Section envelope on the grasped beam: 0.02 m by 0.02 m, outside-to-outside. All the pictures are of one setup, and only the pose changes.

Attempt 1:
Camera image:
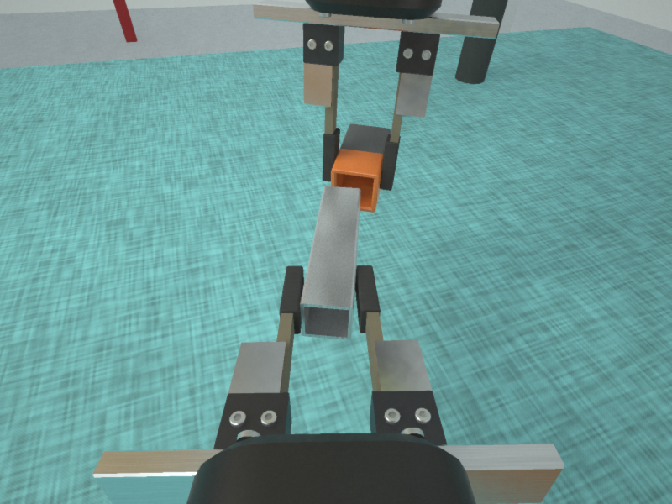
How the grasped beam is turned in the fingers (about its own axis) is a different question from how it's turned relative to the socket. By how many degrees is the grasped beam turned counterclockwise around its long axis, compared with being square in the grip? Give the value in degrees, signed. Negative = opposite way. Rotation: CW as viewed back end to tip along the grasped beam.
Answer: -1
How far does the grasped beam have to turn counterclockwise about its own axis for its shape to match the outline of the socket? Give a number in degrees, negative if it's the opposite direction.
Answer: 0
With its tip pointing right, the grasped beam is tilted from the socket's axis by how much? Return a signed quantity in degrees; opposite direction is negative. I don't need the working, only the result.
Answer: -6
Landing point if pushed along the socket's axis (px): x=345, y=191
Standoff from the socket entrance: 10.2 mm

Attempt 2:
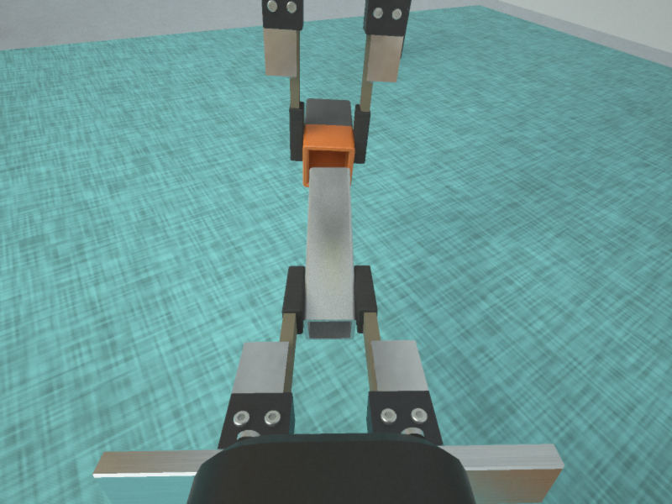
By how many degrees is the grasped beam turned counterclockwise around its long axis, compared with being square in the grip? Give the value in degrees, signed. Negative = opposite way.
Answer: 0
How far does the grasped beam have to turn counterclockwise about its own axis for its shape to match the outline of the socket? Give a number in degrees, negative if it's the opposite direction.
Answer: -3
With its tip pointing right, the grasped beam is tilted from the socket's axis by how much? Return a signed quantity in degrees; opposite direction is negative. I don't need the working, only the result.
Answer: 0
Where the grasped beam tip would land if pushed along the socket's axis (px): x=329, y=172
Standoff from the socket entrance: 8.6 mm

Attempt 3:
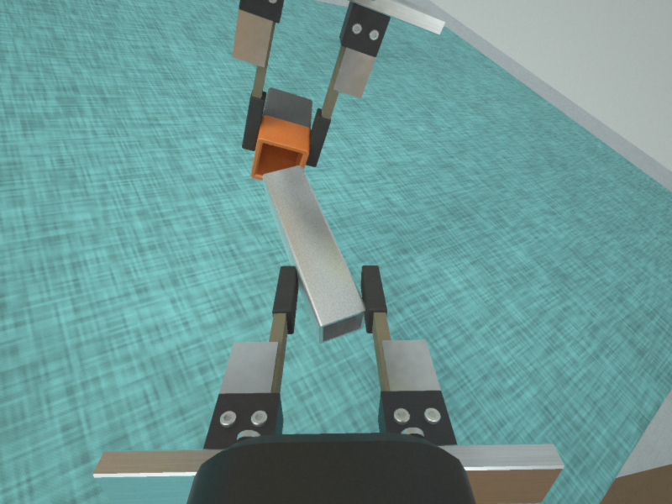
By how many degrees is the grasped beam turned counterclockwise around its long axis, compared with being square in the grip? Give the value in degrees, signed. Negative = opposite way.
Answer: -1
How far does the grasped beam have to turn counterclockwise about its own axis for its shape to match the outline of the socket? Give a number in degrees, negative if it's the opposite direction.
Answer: -18
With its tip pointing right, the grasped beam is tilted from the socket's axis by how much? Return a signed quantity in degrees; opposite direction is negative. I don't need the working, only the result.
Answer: -22
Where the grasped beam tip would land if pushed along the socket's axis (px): x=286, y=167
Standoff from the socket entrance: 12.8 mm

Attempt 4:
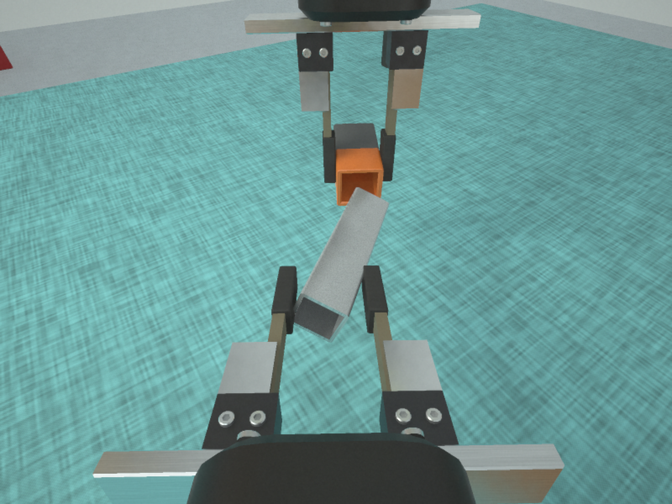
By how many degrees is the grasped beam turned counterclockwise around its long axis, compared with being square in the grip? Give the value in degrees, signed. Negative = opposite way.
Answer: -21
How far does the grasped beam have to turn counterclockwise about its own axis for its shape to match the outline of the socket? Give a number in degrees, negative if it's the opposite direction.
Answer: 20
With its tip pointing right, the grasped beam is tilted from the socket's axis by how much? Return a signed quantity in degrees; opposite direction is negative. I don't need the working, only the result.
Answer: 17
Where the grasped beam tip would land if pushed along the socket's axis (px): x=362, y=186
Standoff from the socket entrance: 19.4 mm

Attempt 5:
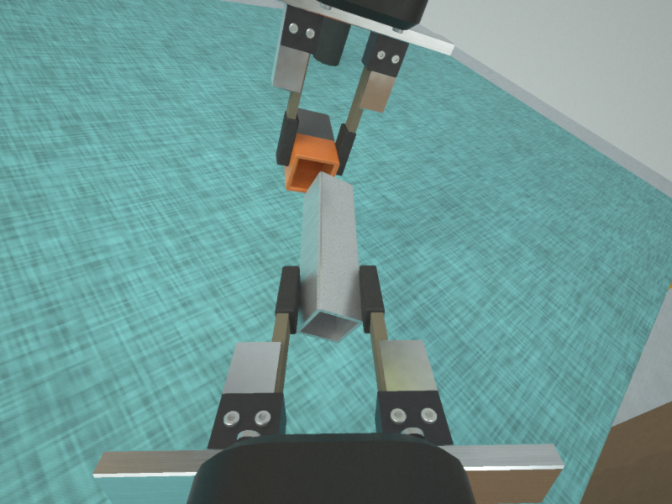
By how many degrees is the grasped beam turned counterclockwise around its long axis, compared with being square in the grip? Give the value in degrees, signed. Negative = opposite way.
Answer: -29
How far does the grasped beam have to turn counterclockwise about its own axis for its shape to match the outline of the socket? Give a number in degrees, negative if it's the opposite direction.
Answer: 12
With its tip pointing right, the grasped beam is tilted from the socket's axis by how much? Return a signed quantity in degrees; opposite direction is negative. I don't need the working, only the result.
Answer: 6
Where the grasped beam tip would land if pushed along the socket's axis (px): x=323, y=165
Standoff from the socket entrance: 22.5 mm

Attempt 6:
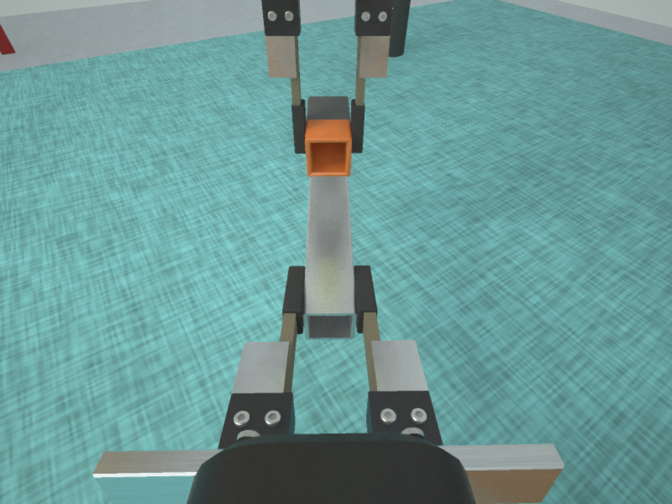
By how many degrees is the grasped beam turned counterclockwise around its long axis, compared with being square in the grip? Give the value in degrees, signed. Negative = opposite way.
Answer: 0
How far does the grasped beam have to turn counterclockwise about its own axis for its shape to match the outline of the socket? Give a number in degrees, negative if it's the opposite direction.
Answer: 0
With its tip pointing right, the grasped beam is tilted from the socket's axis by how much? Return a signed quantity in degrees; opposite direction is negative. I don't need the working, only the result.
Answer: 0
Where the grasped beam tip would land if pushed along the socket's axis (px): x=328, y=159
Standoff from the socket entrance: 29.5 mm

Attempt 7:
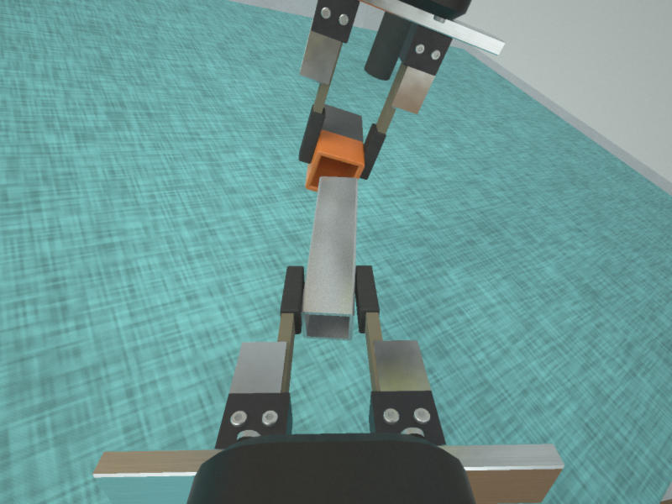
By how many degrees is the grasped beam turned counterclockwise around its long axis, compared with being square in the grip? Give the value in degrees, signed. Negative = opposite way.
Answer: 0
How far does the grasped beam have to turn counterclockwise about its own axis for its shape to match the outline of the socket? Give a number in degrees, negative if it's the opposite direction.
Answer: -18
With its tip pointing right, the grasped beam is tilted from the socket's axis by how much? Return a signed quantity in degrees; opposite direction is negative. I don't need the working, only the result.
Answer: 2
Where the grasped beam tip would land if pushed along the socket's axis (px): x=338, y=181
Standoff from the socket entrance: 9.3 mm
